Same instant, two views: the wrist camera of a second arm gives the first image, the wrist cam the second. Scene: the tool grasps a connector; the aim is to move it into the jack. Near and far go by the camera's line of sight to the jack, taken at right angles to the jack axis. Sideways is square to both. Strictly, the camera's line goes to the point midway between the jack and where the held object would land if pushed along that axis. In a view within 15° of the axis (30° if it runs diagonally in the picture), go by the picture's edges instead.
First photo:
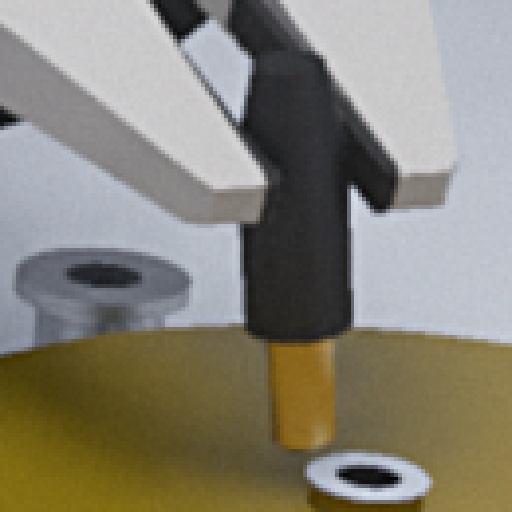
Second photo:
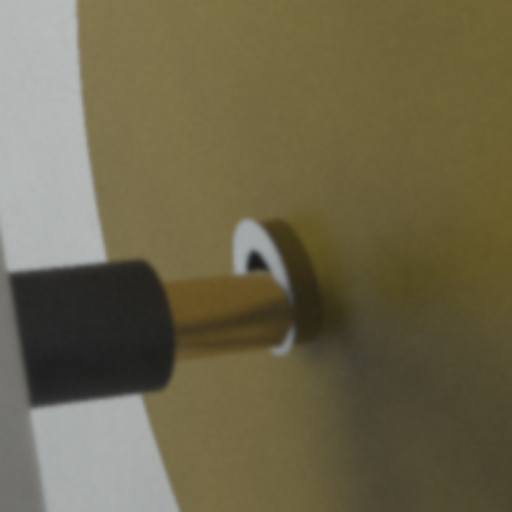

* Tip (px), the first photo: [303, 443]
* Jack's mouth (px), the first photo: [368, 477]
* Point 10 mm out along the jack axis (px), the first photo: [381, 364]
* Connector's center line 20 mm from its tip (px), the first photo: [294, 220]
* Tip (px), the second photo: [279, 308]
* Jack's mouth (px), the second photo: [262, 286]
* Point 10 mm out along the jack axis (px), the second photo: [146, 311]
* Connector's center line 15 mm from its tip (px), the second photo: [97, 329]
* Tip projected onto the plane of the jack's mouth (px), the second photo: [297, 304]
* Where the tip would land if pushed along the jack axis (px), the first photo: [302, 460]
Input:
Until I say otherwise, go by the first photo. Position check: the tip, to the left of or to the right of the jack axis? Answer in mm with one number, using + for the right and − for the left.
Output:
-5.7
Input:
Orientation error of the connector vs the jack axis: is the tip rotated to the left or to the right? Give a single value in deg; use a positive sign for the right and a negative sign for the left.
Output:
+7
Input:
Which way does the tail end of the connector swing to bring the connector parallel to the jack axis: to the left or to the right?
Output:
Right
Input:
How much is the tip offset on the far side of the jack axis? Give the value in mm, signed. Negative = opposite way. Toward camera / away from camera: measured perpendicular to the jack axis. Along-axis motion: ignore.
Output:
+2.2
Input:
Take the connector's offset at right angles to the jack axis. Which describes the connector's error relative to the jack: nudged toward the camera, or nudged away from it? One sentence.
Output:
It's nudged away from the camera.
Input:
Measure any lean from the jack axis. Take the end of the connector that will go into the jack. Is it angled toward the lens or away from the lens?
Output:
Away from the lens
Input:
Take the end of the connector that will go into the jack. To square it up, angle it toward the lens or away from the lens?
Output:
Toward the lens
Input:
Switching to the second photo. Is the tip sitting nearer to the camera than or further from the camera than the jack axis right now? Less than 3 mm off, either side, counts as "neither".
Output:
Nearer
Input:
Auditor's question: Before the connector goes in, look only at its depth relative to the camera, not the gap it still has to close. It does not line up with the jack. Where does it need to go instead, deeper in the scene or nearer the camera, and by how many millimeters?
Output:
Deeper in the scene, 5.8 mm
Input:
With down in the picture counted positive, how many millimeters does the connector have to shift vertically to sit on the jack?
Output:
-1.8 mm
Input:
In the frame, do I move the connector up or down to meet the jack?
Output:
up
